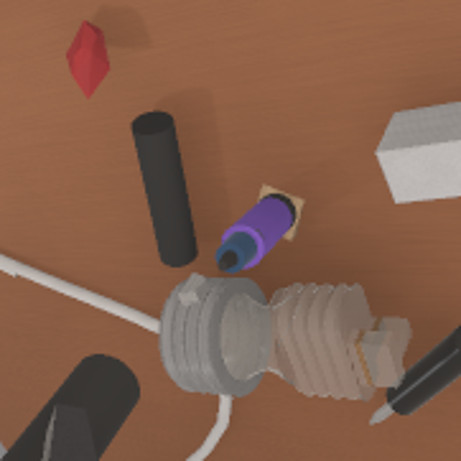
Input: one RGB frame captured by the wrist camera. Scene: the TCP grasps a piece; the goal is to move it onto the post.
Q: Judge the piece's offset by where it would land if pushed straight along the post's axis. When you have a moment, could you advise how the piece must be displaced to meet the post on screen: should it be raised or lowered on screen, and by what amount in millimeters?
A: Lowered, 1.3 mm
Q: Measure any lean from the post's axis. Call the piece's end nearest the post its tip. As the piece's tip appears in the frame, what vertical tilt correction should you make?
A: Tip tilted down
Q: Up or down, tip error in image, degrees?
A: Up 7.1°
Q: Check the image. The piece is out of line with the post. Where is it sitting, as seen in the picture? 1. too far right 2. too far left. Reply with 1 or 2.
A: 1
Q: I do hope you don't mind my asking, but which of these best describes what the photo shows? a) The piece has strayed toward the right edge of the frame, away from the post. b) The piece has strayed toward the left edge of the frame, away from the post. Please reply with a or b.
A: a
